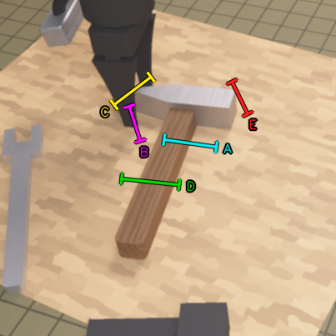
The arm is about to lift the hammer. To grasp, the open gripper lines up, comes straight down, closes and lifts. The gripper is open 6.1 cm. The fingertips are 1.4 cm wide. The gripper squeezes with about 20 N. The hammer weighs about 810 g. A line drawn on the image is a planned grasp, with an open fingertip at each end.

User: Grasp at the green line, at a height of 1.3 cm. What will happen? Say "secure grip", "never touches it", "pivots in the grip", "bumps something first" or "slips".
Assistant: pivots in the grip
